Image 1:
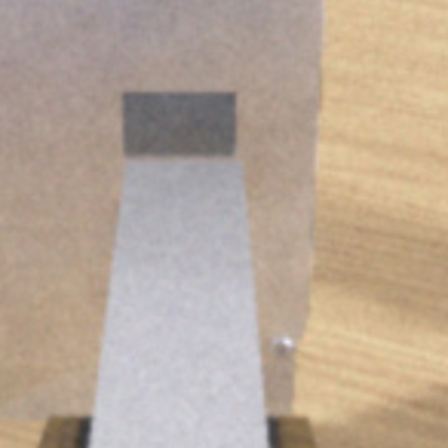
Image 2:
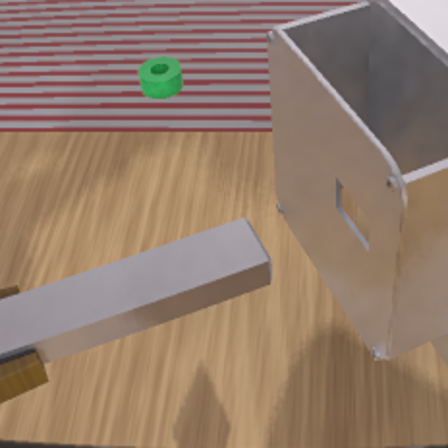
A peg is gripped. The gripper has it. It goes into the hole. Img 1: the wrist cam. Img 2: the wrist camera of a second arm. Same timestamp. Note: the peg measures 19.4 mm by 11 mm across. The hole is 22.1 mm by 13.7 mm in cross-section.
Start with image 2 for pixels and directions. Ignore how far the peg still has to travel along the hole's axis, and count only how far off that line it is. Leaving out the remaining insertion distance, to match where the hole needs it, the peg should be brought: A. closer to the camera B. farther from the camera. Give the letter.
B
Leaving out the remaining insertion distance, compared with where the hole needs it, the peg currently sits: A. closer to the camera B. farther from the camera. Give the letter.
A
